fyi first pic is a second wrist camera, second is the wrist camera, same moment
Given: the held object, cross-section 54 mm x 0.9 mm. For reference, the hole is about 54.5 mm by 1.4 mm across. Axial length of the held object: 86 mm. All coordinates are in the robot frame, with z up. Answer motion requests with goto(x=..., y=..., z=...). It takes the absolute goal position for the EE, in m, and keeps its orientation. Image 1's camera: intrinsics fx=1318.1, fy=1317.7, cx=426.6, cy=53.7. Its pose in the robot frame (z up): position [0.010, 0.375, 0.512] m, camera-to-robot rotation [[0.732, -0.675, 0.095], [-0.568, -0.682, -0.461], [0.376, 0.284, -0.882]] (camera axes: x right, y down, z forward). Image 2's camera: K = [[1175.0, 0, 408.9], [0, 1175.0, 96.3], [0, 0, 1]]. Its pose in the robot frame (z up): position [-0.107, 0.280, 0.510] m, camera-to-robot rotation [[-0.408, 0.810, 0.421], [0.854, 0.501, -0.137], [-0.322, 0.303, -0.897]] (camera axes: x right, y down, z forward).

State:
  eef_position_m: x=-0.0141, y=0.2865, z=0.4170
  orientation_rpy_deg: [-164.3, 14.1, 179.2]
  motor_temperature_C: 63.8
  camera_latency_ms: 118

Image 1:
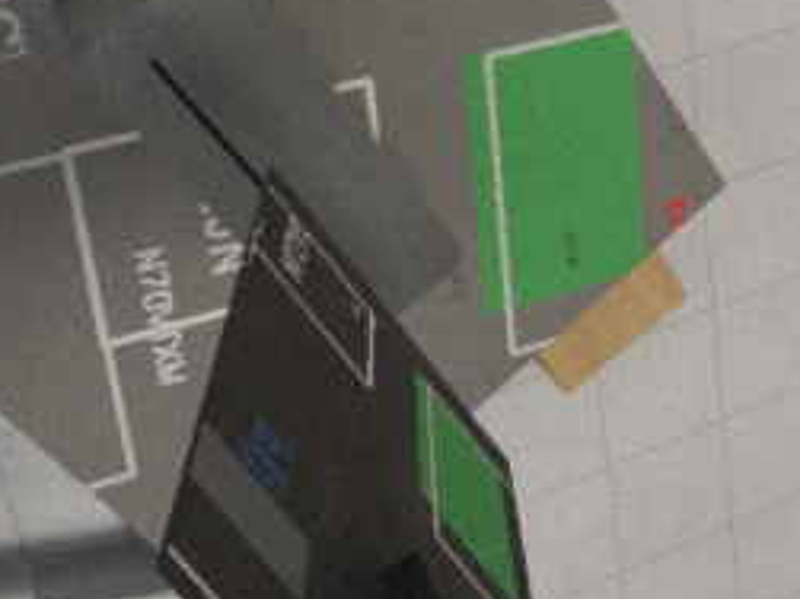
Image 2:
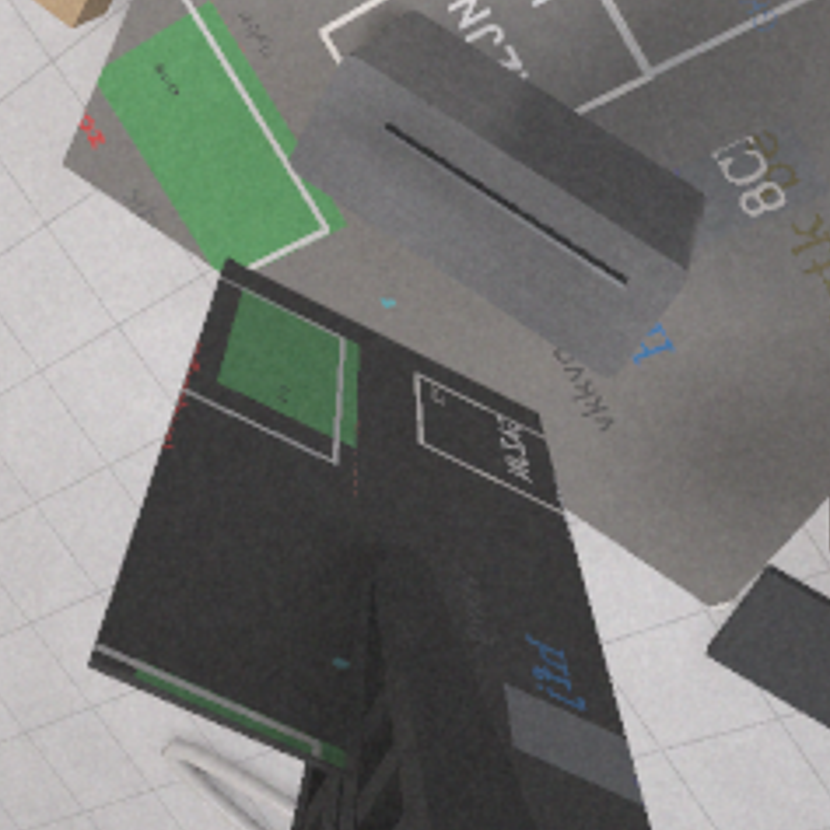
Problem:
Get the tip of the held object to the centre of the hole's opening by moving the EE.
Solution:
goto(x=-0.0176, y=0.2907, z=0.3654)
